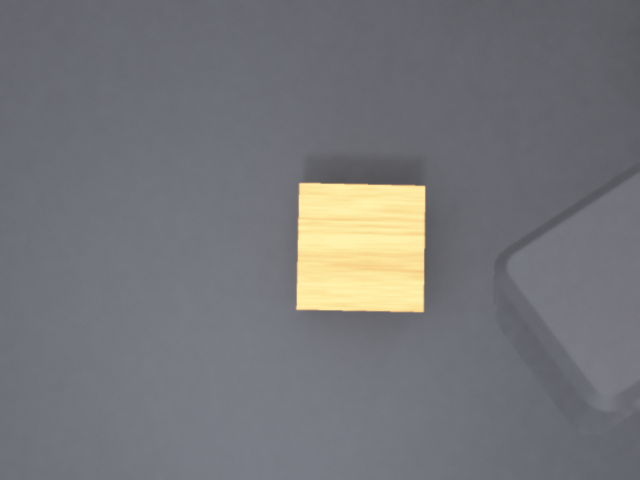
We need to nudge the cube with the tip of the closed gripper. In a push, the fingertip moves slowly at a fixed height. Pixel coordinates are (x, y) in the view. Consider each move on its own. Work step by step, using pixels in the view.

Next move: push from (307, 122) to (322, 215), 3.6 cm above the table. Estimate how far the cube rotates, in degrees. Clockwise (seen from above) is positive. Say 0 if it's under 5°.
Center of mass: (358, 250)
Looking along the push, its line passes 1.5 cm right of the center of mass.
Pushing on the right turns it counterclockwise.
Answer: -22

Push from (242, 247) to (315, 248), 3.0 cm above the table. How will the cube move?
Center of mass: (358, 250)
The line of the push goes through the center of mass.
That leaves almost no lever to turn it.
Answer: It slides along with almost no turn.

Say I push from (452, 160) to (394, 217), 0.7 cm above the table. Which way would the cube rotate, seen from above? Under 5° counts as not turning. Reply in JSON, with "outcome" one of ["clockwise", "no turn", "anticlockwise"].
Center of mass: (358, 250)
Looking along the push, its line passes 0.1 cm left of the center of mass.
That leaves almost no lever to turn it.
Answer: {"outcome": "no turn"}

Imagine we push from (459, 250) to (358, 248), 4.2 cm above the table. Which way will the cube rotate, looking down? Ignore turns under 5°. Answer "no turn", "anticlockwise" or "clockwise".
Center of mass: (358, 250)
The line of the push goes through the center of mass.
That leaves almost no lever to turn it.
Answer: no turn
